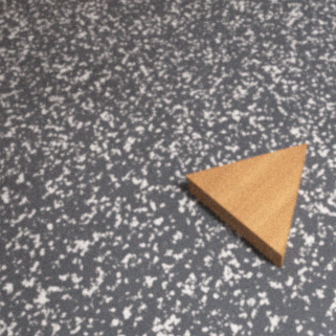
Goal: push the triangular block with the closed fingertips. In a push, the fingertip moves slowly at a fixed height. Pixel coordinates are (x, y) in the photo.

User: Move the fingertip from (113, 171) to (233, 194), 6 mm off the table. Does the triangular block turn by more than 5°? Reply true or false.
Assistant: false
